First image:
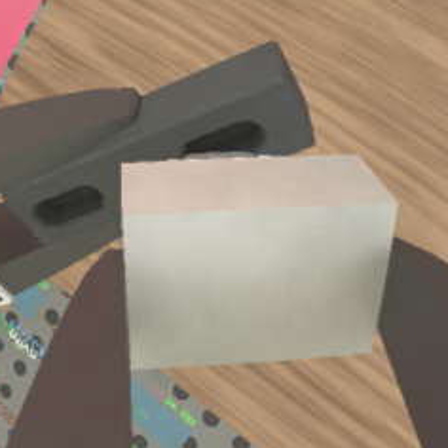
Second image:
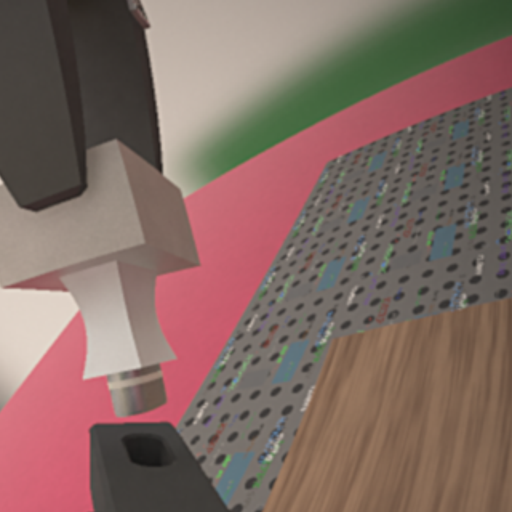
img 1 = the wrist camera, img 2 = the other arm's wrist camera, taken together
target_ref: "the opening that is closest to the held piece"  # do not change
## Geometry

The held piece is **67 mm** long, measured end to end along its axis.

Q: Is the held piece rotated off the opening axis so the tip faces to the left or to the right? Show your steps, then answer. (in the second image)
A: Tip at (142, 409)
50 mm back along its center line: (104, 242)
If it were straight, that would be at (142, 234)
The difference has a component of 39.6 px to the left
At about 3.59 px/mm, that's 39.6 / 3.59 = 11.0 mm
Its rear end leans asin(11.0 / 50) = 13° that way, so its tip points to the right
Final answer: Right

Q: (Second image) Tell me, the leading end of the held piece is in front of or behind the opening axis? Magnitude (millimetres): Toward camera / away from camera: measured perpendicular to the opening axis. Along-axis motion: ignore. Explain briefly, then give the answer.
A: The second image: tip at (142, 409), opening at (147, 448)
The first image: tip at (218, 168), opening at (223, 146)
Let g be the gap along the axis, d the offset away from the second image's camera, and s the offset to the right in the second image
s ≈ -1.7 mm
In the second image it looks 11.2 mm out along the axis: 0.94 g + 0.34 d = 11.2
In the first image it looks -1.8 mm across the axis (right is positive): 0.97 d + 0.23 s = -1.8
Solving: g = 12.4 mm, d = -1.5 mm
Final answer: In front, 1.5 mm

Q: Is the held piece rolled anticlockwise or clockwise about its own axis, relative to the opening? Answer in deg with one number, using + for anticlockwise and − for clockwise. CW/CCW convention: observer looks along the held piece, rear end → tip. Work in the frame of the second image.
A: -27

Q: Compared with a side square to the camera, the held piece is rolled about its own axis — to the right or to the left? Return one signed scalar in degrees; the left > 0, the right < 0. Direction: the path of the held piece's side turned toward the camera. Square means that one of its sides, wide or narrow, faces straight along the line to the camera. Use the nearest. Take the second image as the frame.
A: 20

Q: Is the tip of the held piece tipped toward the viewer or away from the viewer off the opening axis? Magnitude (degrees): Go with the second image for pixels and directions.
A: Toward, 11°

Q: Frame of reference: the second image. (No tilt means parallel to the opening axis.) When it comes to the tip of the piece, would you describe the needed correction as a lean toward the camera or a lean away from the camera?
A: Away
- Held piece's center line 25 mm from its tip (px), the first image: (231, 204)
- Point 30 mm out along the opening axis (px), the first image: (226, 209)
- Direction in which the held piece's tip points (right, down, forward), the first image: [0.00, -0.49, 0.87]
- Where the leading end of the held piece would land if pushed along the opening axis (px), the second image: (142, 450)
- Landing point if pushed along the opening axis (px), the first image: (217, 143)
